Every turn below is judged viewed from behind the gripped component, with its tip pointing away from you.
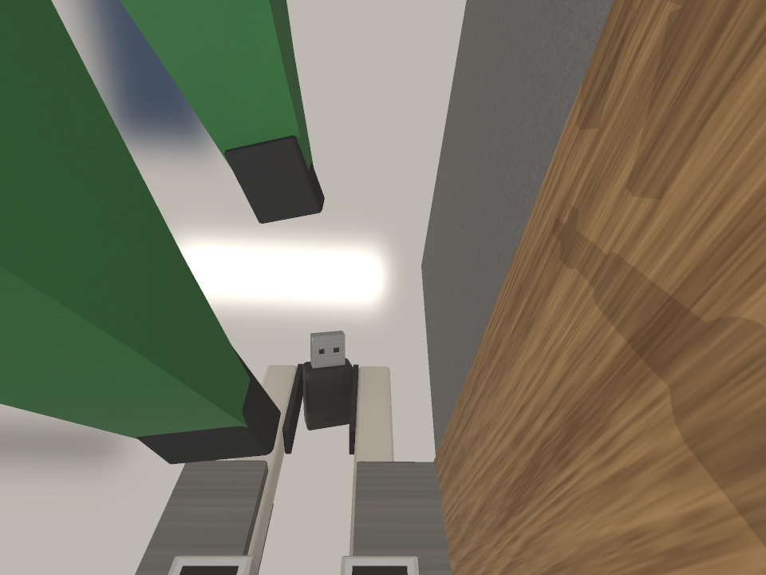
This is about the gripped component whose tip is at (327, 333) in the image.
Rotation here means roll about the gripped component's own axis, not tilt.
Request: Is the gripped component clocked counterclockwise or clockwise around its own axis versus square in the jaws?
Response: clockwise
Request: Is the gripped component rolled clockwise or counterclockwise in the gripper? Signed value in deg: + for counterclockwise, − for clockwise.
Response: -18
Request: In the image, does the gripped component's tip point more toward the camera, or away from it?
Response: toward
